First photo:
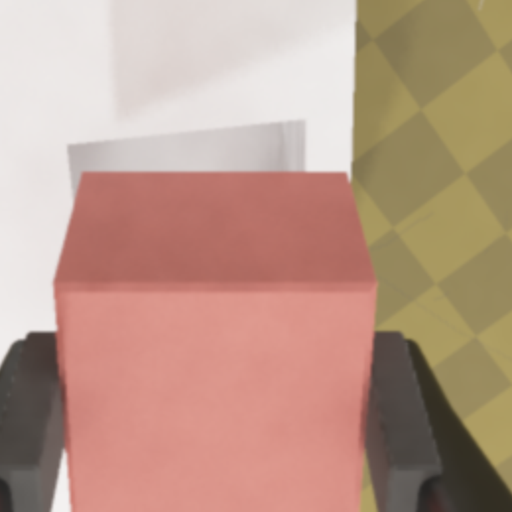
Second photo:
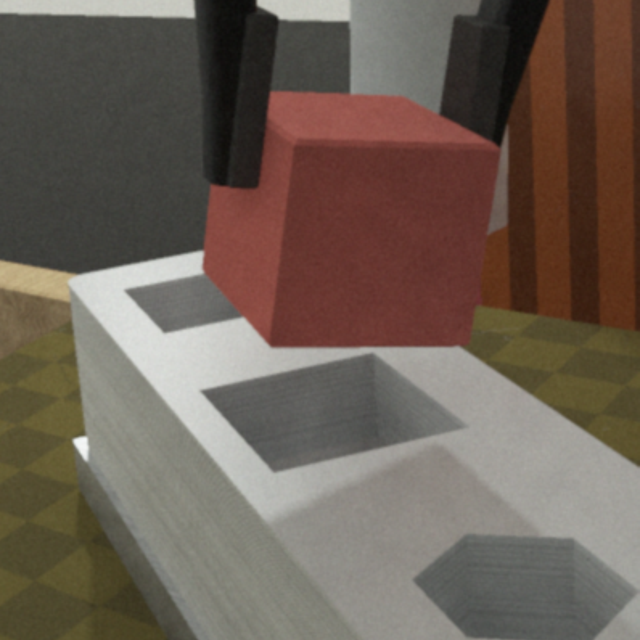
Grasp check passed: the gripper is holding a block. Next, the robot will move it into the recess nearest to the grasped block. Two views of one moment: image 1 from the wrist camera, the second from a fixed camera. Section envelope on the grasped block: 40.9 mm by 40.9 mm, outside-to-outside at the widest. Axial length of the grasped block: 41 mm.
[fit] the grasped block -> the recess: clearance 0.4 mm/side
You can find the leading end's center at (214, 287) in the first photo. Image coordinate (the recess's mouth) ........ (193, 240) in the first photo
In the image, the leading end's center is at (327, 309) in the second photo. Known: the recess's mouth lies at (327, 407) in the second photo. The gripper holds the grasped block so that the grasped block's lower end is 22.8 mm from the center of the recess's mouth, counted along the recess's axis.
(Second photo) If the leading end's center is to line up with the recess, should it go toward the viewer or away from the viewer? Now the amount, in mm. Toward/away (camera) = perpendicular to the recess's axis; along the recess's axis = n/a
2.4 mm away
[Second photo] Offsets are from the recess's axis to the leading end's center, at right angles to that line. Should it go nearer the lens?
No
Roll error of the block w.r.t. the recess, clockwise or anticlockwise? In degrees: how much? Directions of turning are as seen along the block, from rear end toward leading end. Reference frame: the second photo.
2° clockwise
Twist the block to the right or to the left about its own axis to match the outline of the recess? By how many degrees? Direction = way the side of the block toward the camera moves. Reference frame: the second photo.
2° right
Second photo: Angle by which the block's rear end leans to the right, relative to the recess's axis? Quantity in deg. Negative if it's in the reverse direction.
+11
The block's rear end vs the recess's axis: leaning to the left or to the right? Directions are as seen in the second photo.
Right
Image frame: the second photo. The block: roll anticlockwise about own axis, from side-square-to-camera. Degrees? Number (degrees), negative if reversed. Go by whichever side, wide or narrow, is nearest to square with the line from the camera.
+25
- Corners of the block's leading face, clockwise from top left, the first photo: (89, 175), (339, 175), (327, 388), (101, 388)
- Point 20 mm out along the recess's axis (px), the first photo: (214, 293)
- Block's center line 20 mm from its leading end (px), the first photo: (214, 347)
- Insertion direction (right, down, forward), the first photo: [-0.19, -0.53, 0.83]
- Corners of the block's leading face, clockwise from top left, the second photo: (206, 275), (376, 276), (461, 346), (271, 348)
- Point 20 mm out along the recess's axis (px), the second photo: (321, 318)
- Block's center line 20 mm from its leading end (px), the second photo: (340, 215)
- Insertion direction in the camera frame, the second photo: [0.11, 0.96, 0.24]
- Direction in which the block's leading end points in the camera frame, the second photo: [-0.08, 0.97, 0.25]
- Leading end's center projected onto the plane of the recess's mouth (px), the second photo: (335, 412)
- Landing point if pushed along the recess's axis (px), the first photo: (190, 226)
